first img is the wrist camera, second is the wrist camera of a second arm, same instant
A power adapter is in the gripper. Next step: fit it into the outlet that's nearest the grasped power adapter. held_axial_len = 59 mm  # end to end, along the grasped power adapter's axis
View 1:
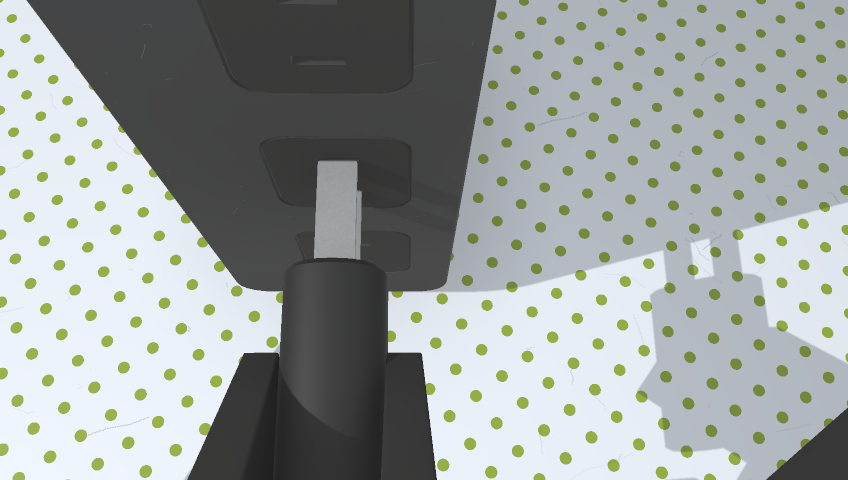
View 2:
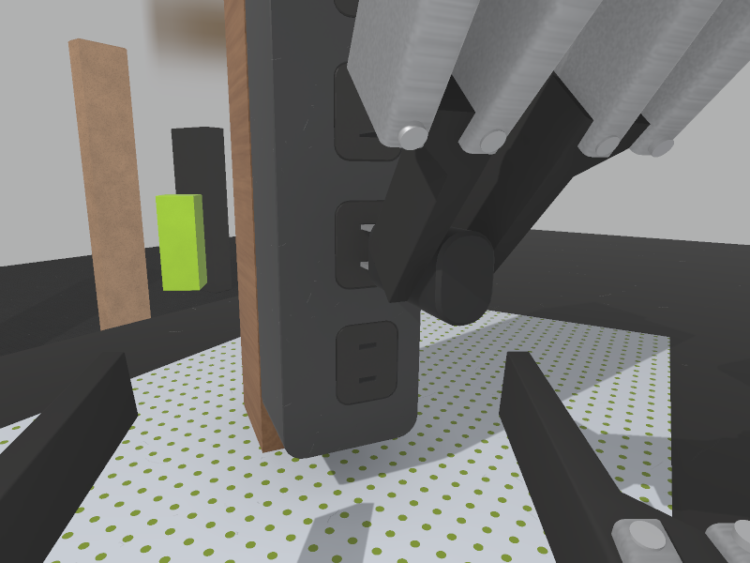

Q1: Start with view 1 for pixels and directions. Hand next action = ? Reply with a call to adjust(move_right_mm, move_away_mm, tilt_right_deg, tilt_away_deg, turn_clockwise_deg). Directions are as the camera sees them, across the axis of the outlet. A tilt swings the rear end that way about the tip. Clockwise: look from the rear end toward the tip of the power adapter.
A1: adjust(-0.1, 0.0, 0, 0, 0)
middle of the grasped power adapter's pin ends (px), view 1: (341, 177)
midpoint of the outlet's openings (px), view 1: (340, 176)
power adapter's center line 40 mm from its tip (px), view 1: (333, 417)
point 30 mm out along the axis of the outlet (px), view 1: (335, 351)
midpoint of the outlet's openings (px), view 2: (368, 245)
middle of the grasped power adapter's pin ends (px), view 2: (368, 245)
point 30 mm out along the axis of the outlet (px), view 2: (409, 259)
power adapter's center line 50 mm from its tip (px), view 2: (446, 272)
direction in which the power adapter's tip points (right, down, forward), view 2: [-0.40, -0.20, 0.89]
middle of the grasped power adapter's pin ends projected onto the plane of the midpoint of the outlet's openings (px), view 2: (368, 245)
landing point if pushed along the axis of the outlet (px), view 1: (341, 176)
